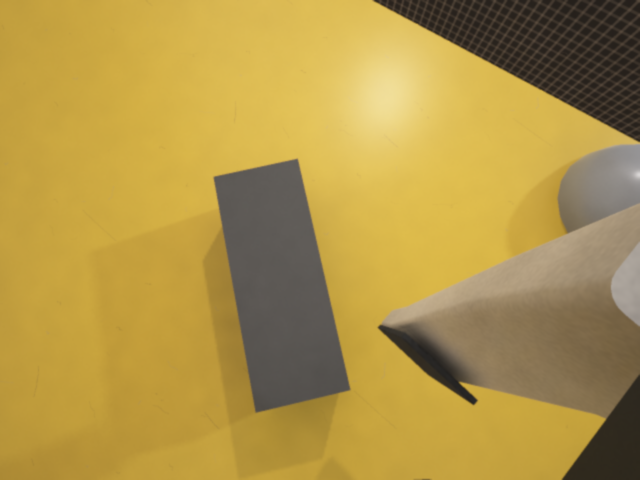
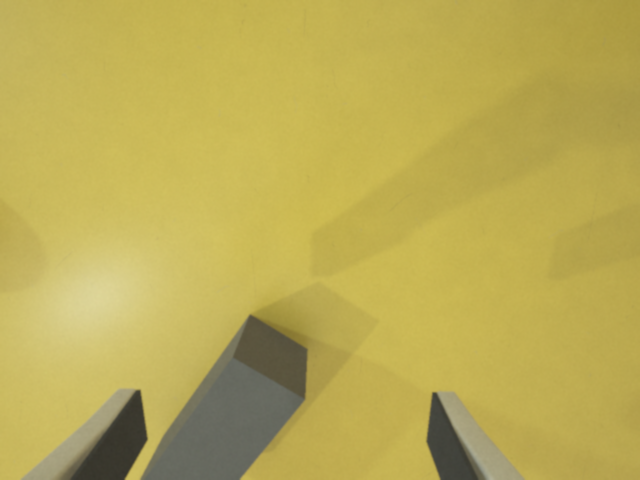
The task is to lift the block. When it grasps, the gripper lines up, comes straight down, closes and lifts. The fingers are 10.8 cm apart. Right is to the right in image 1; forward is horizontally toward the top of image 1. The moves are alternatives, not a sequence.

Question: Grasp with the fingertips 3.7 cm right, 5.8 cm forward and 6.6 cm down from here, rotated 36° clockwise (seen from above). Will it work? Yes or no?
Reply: No

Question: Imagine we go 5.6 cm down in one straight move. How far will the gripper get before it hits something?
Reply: All the way

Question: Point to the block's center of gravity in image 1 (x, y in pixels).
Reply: (283, 280)

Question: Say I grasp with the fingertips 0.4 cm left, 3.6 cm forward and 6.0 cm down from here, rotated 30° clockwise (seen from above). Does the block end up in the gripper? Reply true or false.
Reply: true

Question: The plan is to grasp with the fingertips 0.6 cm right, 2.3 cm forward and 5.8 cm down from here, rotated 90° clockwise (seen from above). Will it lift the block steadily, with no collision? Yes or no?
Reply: No

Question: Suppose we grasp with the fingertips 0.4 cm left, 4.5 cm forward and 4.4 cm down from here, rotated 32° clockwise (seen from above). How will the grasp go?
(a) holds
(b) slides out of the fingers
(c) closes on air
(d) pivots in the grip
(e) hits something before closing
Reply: a

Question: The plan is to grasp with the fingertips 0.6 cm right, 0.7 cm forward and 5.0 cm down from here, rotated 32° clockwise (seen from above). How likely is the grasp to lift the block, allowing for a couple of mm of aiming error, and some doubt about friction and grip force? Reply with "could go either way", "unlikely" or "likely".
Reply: likely

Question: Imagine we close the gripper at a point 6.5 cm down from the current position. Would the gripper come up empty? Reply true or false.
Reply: true

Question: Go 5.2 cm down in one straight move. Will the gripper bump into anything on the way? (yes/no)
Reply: no

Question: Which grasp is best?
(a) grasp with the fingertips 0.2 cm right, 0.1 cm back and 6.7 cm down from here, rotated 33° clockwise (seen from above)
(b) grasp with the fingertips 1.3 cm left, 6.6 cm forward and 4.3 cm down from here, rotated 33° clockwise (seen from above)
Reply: (b)

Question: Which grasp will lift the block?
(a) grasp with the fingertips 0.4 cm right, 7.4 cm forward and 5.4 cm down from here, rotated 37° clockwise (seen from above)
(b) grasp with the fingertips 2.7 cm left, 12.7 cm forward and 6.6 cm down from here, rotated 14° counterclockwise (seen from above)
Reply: (a)

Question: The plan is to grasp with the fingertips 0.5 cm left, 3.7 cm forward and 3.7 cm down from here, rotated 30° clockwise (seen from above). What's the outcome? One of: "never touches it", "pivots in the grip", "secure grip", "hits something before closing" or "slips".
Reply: secure grip
